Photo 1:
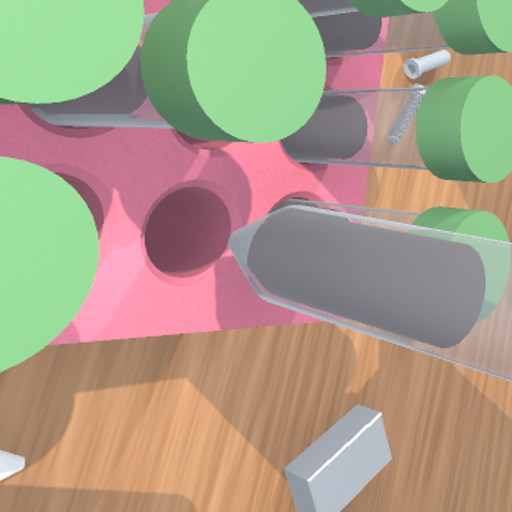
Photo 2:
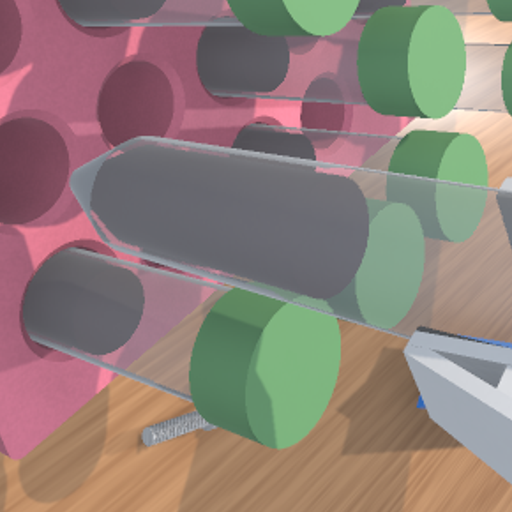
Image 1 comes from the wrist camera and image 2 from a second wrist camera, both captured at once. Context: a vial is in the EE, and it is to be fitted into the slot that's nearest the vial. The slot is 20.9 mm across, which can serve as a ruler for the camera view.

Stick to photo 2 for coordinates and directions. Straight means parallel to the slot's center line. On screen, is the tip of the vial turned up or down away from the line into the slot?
up
